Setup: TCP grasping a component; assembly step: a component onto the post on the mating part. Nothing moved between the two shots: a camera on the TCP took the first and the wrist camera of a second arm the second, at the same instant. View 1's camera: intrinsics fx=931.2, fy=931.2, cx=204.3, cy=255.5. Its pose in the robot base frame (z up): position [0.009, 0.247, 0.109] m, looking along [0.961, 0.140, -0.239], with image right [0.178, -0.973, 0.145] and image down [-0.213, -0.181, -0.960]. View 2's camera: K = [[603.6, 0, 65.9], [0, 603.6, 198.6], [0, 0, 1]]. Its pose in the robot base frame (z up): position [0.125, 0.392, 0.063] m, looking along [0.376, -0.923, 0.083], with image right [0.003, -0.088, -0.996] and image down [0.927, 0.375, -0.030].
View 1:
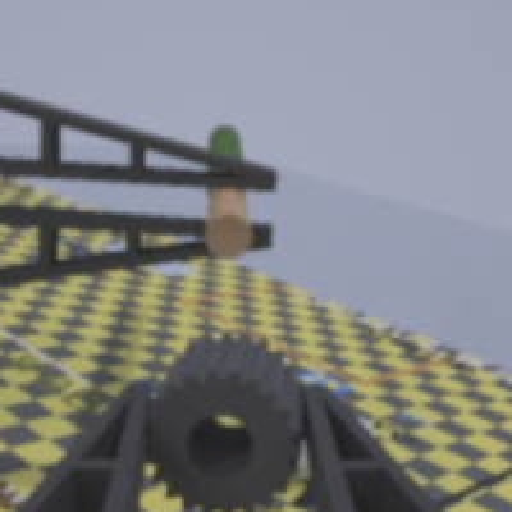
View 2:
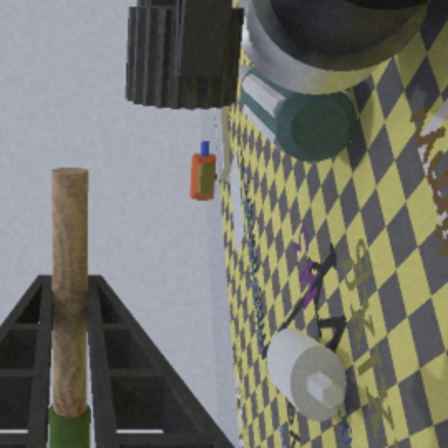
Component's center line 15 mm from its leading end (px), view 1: (223, 434)
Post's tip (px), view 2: (70, 170)
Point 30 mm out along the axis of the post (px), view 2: (70, 29)
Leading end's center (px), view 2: (179, 99)
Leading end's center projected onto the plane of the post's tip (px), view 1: (232, 366)

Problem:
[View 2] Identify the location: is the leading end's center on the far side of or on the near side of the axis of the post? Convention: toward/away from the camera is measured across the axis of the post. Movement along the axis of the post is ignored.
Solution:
Far side

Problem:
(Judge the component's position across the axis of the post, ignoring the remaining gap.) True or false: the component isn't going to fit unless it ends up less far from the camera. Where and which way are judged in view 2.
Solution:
True

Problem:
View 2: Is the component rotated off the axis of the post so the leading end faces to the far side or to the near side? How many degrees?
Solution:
Far side, 7°

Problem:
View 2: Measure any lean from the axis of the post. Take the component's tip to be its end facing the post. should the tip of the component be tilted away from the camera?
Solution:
no
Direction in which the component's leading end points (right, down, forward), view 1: [0.13, -0.22, 0.97]
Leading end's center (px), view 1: (233, 398)
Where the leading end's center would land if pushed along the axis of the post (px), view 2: (177, 168)
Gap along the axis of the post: 0.0153 m
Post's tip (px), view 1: (228, 236)
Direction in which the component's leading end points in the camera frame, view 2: [0.00, 0.94, 0.33]
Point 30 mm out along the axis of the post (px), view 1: (230, 279)

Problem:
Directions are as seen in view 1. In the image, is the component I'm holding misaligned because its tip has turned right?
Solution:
Yes

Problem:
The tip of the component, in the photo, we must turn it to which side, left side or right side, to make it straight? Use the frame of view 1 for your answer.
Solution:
left
